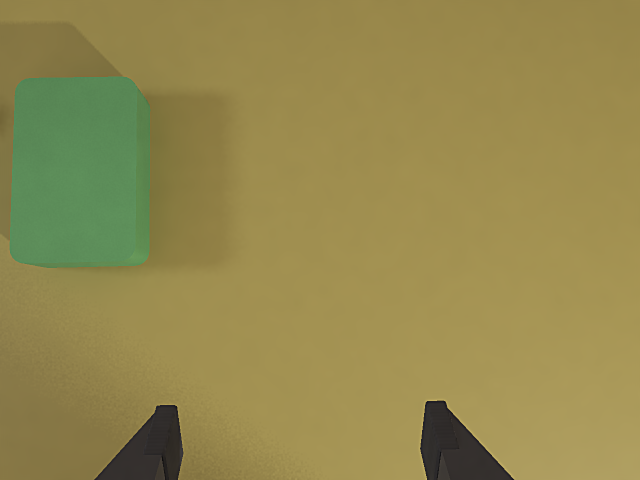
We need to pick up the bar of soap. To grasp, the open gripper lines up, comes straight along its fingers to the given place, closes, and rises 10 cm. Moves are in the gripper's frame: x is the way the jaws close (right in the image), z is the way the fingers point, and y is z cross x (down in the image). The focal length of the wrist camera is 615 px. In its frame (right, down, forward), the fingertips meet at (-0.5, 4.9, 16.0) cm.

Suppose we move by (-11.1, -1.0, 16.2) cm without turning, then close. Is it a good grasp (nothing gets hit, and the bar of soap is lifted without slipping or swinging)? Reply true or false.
false

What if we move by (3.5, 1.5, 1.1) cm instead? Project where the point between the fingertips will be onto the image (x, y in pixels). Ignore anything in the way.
(422, 437)

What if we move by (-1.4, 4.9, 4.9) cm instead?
(263, 429)

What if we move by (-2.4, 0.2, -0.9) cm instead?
(205, 461)

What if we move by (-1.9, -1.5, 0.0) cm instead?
(224, 384)
